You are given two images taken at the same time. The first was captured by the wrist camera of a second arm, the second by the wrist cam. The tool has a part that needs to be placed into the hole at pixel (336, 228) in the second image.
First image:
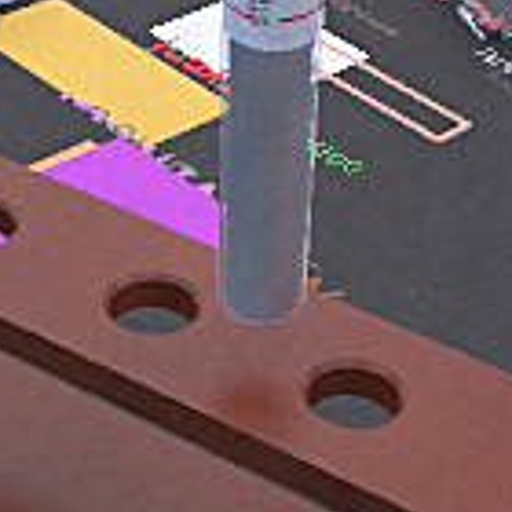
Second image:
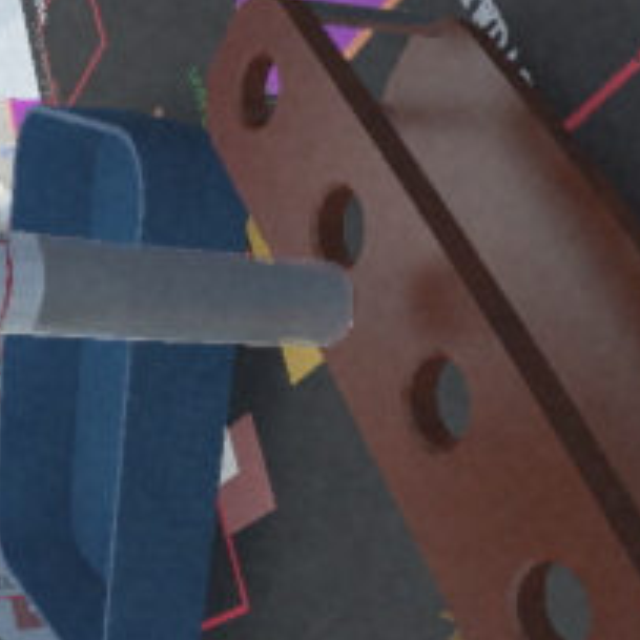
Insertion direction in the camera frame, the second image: [0.90, 0.02, 0.44]
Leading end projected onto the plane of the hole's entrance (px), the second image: (381, 301)
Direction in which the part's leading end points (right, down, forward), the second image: [0.87, 0.11, 0.49]
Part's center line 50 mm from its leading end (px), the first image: (271, 37)
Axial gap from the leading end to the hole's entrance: 10.2 mm
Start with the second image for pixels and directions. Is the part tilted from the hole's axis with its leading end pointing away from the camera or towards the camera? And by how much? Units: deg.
Away, 4°
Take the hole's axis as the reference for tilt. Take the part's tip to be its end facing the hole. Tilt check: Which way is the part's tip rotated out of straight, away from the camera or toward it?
The tip is rotated 4° away from the camera.
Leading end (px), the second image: (330, 304)
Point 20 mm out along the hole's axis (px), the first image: (367, 291)
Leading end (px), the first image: (261, 301)
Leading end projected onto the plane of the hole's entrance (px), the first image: (256, 352)
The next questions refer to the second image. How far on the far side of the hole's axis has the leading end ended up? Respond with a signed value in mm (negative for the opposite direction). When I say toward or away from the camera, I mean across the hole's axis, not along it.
-12.2
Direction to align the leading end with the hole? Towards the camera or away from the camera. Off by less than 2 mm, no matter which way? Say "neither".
Away
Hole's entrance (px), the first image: (354, 392)
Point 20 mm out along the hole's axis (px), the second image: (237, 228)
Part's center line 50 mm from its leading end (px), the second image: (41, 285)
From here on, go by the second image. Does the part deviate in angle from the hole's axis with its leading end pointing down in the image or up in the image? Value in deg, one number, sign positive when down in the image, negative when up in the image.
5
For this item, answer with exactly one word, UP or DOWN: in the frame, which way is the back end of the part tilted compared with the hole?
UP
